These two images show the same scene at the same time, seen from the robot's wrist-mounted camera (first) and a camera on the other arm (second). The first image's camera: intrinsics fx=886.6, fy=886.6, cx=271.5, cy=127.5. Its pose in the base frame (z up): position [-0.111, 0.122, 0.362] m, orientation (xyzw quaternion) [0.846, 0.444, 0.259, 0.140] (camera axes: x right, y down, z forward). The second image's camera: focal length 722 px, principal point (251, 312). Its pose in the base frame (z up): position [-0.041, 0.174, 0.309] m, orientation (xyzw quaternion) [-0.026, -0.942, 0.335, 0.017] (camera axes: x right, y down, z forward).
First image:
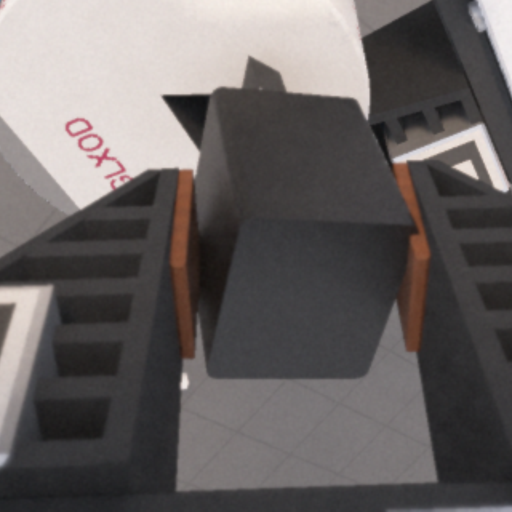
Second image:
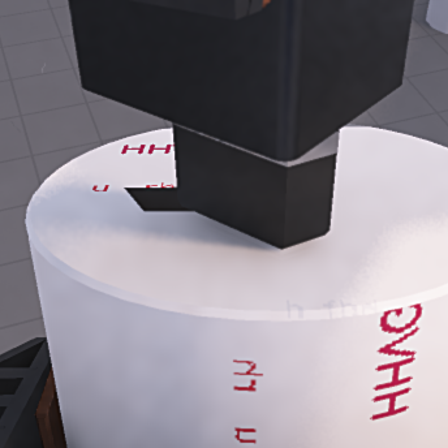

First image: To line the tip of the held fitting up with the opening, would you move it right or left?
left
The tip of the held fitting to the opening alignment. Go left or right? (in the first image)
left
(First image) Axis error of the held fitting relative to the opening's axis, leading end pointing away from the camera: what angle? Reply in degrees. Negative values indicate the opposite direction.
5
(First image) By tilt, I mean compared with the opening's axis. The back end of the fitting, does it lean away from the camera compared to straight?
No
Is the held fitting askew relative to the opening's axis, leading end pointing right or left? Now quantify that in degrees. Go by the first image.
8° left
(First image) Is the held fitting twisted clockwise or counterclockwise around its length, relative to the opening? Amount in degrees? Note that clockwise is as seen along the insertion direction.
37° clockwise
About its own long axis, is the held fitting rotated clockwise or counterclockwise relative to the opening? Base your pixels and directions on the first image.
clockwise
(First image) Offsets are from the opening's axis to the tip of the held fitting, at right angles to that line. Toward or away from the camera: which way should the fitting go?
Away from the camera
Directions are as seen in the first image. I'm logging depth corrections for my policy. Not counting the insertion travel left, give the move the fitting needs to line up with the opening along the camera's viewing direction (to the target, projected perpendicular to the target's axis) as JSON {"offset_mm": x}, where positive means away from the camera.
{"offset_mm": 6.3}
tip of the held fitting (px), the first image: (253, 108)
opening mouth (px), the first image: (216, 138)
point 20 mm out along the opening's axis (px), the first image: (212, 238)
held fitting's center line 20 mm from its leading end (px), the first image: (278, 198)
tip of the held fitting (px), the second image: (243, 216)
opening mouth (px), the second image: (213, 198)
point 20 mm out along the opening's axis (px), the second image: (206, 2)
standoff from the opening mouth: 1.1 mm
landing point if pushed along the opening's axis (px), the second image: (243, 227)
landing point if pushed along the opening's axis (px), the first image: (252, 103)
